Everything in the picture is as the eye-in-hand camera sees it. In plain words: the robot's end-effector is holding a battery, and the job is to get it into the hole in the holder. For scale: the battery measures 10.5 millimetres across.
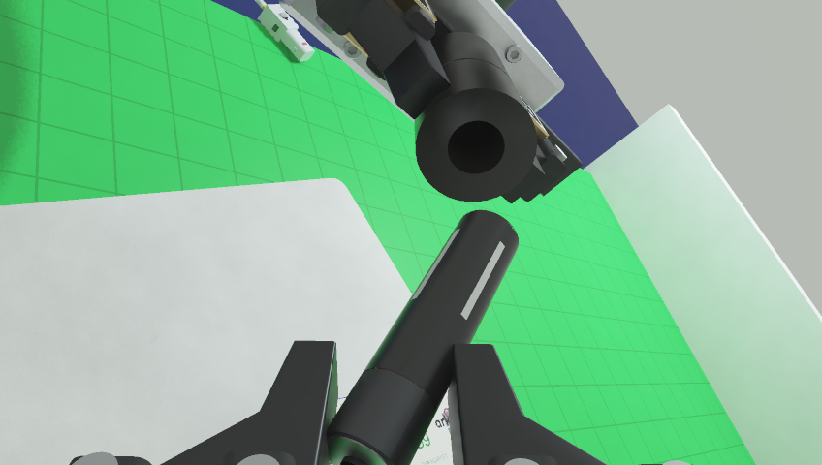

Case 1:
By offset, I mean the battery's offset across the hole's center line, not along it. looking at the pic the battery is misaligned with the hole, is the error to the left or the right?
to the left
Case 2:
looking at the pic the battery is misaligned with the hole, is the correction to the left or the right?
to the right
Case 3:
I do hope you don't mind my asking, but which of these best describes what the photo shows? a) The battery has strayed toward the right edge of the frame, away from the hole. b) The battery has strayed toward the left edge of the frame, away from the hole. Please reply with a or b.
b
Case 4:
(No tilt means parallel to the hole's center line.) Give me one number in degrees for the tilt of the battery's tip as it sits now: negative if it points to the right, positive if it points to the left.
-28°
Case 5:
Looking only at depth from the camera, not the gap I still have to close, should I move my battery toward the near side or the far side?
Toward the near side.
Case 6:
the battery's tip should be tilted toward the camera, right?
no
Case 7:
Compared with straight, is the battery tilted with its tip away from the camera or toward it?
It's tilted with its tip toward the camera.
